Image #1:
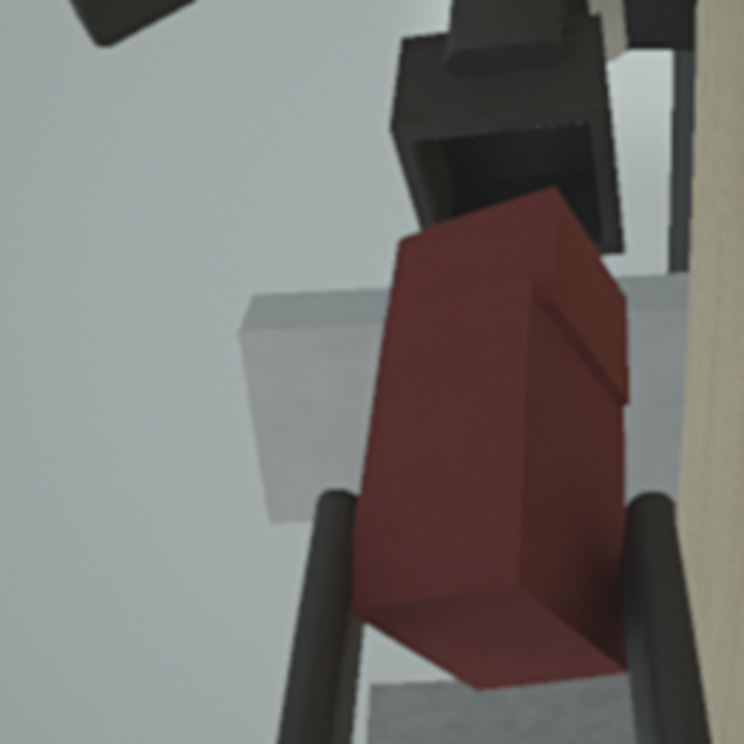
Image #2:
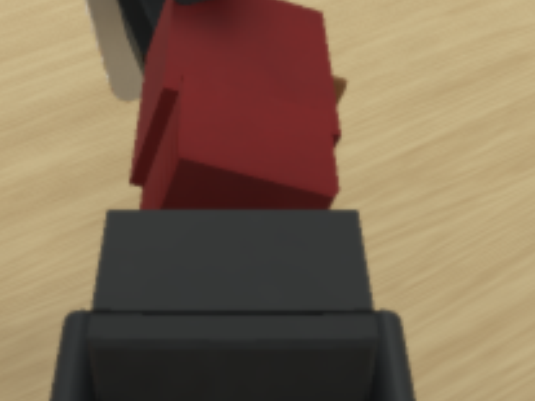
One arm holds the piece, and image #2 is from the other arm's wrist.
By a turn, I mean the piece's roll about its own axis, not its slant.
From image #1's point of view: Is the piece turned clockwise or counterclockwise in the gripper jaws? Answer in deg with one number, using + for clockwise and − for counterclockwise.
-28
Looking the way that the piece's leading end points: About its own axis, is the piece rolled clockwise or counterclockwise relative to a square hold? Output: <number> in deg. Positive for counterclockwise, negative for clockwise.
+28
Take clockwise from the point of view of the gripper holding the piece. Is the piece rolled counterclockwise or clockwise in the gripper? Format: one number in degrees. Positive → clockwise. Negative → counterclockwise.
-28
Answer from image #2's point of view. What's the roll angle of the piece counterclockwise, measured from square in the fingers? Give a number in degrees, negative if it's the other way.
-28
